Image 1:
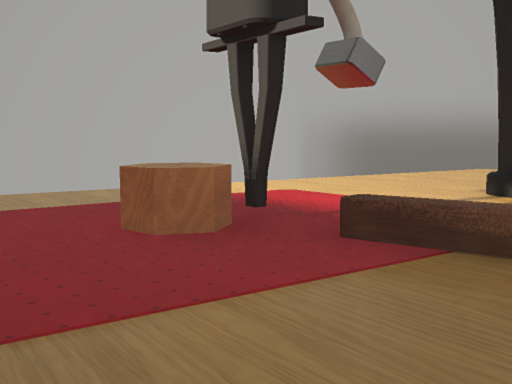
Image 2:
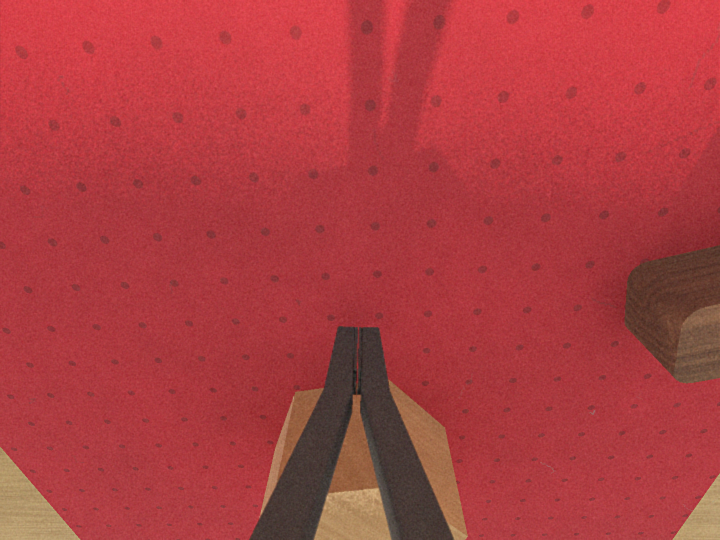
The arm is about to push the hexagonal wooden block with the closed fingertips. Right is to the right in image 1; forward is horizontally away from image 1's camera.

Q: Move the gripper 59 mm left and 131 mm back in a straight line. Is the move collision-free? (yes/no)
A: no
